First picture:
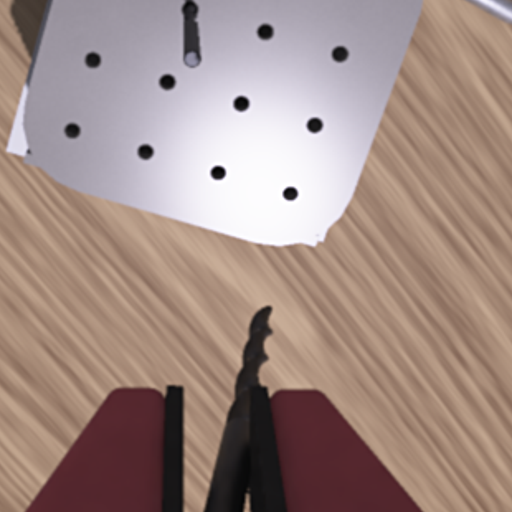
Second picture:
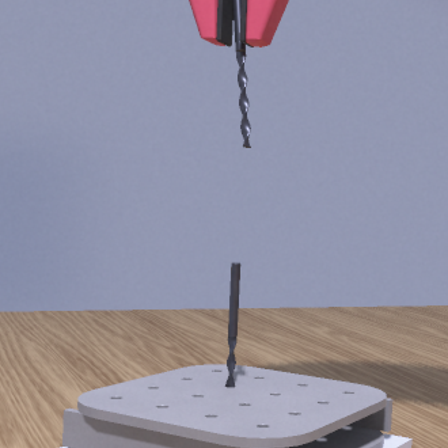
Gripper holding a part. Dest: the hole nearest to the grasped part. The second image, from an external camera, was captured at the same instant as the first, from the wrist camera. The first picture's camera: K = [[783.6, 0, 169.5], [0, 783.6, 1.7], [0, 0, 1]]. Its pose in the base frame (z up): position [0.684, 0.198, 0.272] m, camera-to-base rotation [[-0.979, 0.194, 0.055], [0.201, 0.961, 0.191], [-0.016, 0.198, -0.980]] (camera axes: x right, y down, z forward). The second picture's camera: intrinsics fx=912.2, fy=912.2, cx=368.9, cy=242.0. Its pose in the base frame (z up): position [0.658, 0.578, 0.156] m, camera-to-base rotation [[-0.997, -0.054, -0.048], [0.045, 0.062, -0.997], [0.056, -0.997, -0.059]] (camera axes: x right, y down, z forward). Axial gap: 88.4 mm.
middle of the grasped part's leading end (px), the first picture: (264, 315)
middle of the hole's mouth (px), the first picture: (241, 103)
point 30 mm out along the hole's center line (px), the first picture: (251, 148)
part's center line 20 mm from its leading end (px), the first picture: (252, 374)
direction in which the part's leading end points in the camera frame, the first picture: [0.19, 0.03, 0.98]
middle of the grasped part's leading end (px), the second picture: (246, 147)
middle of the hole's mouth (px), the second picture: (245, 404)
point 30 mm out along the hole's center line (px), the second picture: (249, 318)
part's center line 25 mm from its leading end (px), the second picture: (242, 77)
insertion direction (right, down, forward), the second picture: [-0.06, 1.00, 0.06]
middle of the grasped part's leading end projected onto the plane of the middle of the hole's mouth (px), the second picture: (234, 405)
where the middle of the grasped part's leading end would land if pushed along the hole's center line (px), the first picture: (229, 113)

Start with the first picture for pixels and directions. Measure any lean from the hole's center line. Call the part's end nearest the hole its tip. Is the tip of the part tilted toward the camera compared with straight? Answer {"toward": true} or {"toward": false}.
{"toward": false}

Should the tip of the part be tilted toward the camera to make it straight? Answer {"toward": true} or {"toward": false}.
{"toward": true}

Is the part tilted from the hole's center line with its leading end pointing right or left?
right

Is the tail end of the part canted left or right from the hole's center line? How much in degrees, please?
7° left

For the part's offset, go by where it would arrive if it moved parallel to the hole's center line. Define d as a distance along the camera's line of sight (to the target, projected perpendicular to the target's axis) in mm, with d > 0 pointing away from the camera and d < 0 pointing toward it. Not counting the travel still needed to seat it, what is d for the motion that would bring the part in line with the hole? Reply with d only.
-2

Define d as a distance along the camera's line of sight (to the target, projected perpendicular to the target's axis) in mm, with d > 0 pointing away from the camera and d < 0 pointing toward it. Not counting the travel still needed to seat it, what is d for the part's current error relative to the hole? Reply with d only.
2
